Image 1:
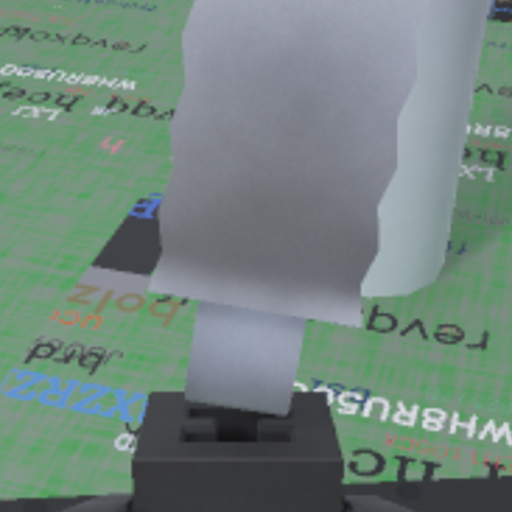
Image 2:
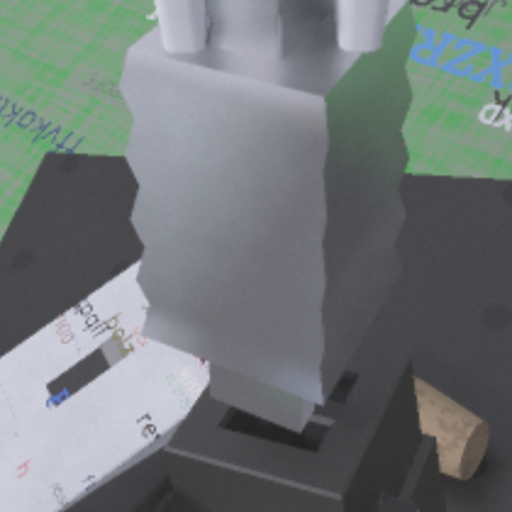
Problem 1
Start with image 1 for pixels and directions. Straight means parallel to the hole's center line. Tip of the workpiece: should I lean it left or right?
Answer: Right.
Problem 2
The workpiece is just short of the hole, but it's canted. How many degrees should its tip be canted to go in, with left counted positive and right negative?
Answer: -9.5°
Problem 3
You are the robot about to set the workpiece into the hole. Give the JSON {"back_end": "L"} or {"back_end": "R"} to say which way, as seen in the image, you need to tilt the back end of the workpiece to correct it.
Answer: {"back_end": "L"}
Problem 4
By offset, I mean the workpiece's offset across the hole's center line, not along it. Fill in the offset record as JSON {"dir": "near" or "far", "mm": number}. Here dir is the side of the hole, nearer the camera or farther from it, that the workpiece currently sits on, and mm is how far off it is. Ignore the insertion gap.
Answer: {"dir": "near", "mm": 1.9}
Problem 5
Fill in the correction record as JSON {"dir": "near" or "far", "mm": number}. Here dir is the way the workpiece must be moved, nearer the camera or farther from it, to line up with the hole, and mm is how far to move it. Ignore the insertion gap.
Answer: {"dir": "far", "mm": 1.9}
